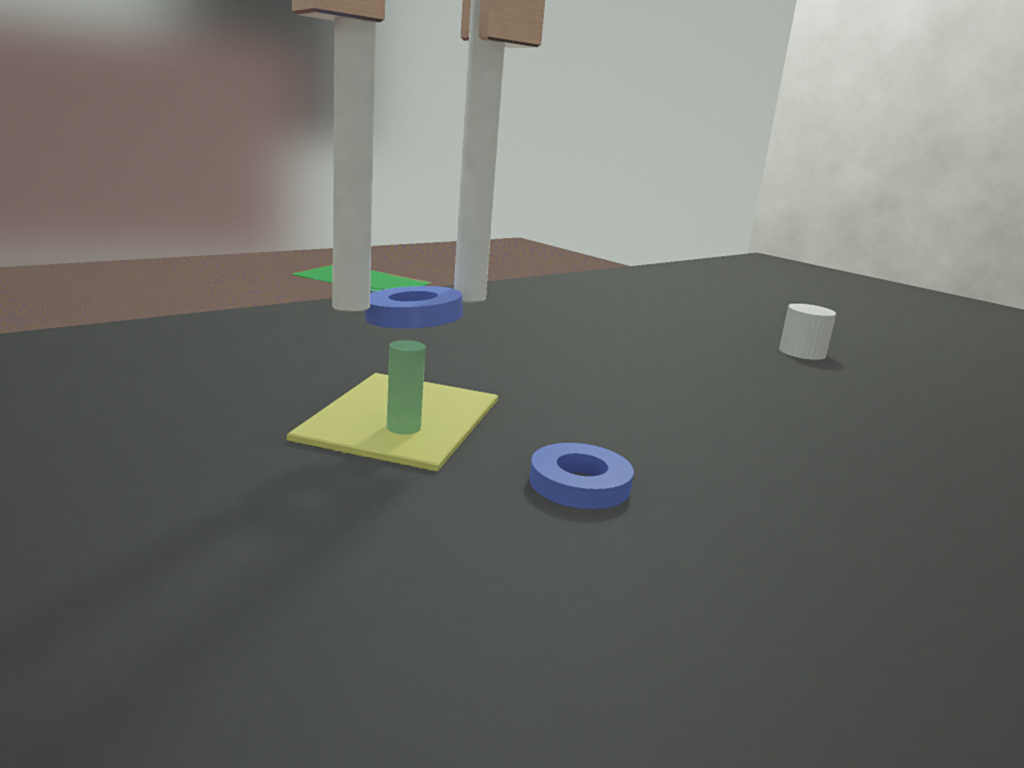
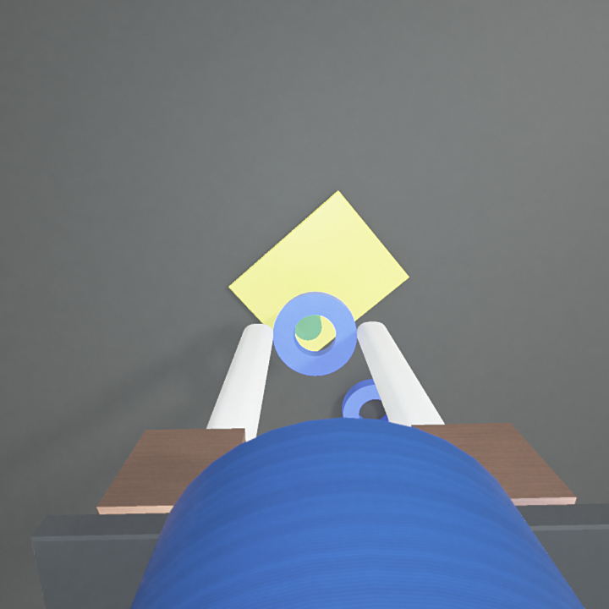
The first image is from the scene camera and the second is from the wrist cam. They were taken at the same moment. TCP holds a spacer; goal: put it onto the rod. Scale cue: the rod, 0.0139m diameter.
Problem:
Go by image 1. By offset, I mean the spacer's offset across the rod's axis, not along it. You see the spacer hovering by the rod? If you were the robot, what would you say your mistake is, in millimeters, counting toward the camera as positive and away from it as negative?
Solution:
-3.0 mm
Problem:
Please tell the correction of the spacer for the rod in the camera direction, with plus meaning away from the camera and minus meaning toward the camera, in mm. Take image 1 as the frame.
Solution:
-3.0 mm
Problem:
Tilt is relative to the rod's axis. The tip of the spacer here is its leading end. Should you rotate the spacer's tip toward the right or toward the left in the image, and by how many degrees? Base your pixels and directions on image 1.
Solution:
Toward the left, 6.4°
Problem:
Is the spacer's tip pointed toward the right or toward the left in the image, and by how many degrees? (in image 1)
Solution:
Toward the right, 6.4°
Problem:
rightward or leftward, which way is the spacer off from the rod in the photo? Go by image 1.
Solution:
rightward
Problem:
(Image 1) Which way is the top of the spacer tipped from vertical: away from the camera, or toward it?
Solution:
away
